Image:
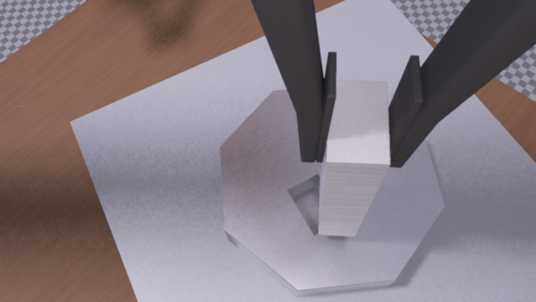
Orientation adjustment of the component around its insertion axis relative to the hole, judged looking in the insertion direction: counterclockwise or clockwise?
counterclockwise

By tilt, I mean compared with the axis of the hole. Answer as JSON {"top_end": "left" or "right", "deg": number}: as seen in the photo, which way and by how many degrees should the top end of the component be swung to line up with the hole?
{"top_end": "right", "deg": 2}

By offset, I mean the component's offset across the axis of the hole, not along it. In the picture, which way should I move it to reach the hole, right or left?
left

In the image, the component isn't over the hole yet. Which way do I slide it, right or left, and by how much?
Left, 9.6 mm

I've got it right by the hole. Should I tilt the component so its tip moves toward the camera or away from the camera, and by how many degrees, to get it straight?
Tip toward the camera, 3°

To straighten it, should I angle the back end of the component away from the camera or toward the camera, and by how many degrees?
Away from the camera, 3 degrees

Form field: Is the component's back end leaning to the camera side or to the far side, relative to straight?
The back end leans 3° to the camera side.

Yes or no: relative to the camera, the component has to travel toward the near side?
No
